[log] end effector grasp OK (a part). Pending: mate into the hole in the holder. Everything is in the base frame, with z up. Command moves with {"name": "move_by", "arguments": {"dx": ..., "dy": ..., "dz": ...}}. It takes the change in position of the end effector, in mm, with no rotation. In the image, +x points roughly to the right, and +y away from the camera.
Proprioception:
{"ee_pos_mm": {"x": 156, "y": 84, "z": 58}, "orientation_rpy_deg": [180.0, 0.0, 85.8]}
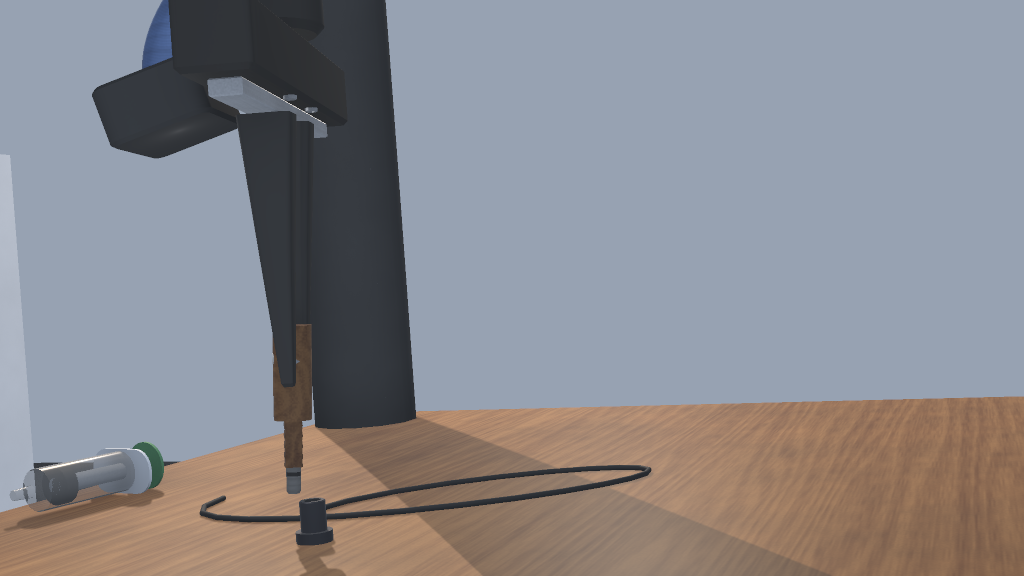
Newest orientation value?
[180.0, 0.0, 85.8]
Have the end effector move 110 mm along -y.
{"name": "move_by", "arguments": {"dx": 0, "dy": -110, "dz": 0}}
